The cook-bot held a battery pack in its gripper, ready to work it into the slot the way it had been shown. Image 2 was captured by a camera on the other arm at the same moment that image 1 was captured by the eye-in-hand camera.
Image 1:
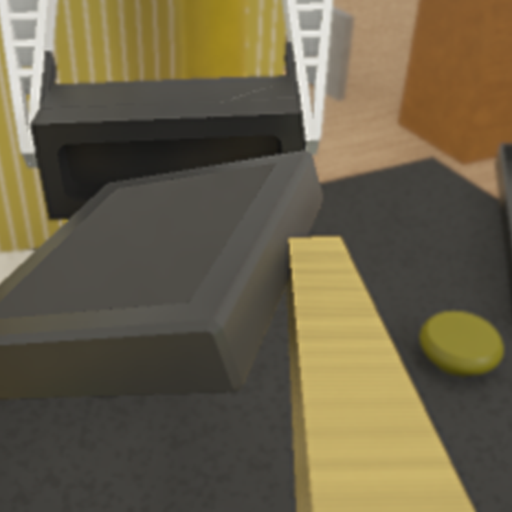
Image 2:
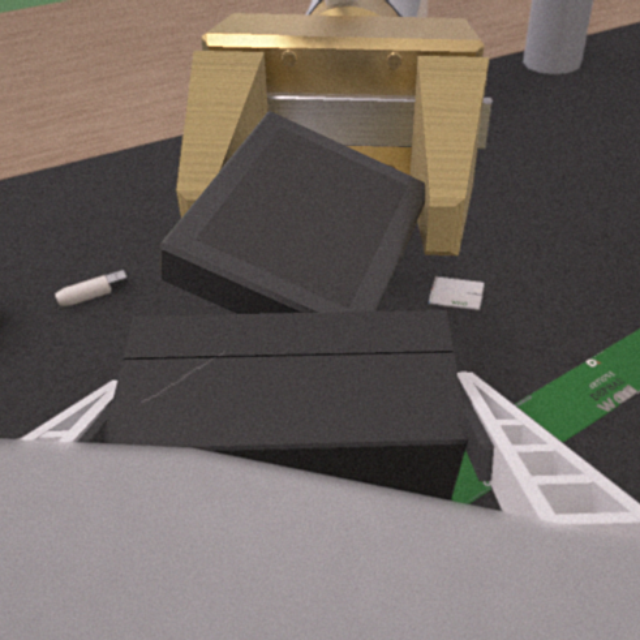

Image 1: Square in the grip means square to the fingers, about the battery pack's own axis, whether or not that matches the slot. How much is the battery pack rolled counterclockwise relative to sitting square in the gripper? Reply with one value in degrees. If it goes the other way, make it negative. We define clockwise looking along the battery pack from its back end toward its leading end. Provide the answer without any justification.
+16
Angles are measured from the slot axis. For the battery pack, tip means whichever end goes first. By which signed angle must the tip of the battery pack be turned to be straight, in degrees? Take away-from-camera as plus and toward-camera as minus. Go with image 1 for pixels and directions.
+2°
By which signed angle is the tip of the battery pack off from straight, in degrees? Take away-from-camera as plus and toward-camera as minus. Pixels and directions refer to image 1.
-2°
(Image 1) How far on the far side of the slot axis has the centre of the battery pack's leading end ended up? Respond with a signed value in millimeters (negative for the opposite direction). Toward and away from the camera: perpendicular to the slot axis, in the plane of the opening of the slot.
-0.4
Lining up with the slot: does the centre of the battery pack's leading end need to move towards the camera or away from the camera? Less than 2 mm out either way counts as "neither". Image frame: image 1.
neither
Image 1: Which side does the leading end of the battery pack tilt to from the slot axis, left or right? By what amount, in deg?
right, 20°
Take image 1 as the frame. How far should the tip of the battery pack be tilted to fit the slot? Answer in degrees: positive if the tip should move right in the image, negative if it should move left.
-20°
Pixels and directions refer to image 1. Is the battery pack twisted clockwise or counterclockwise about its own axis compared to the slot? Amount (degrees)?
counterclockwise, 15°
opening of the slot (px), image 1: (172, 168)
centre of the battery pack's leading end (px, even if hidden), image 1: (210, 191)
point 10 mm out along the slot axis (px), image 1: (171, 188)
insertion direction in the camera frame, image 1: [-0.09, -0.51, 0.86]
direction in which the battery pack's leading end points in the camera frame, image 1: [0.27, -0.50, 0.82]
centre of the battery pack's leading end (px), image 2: (258, 308)
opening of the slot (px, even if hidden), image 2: (295, 353)
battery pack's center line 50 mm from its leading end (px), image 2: (340, 172)
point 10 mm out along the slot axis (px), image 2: (296, 315)
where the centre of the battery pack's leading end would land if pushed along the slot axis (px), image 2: (255, 354)
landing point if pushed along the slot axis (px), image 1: (209, 166)
